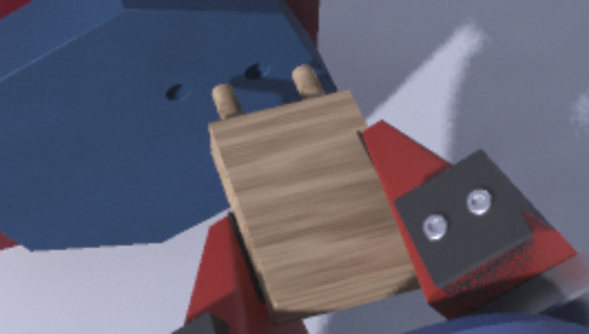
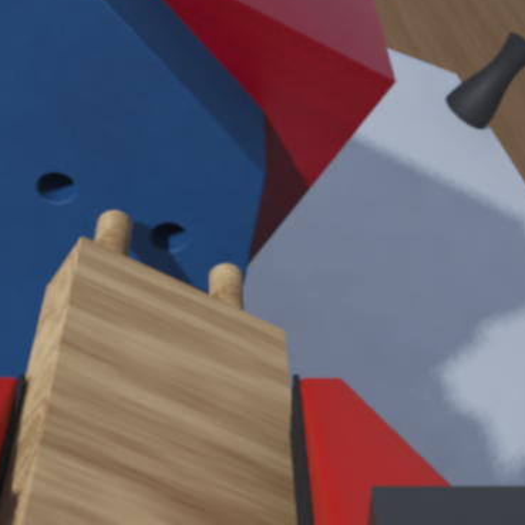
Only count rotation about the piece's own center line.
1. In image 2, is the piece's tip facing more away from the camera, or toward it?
Away

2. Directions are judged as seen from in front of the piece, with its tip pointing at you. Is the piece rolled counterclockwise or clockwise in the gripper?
Counterclockwise

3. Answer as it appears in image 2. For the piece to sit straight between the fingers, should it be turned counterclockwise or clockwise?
Counterclockwise

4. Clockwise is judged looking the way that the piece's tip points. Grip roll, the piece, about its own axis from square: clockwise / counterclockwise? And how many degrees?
Clockwise, 31 degrees

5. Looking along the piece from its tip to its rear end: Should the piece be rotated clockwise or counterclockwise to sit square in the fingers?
Clockwise
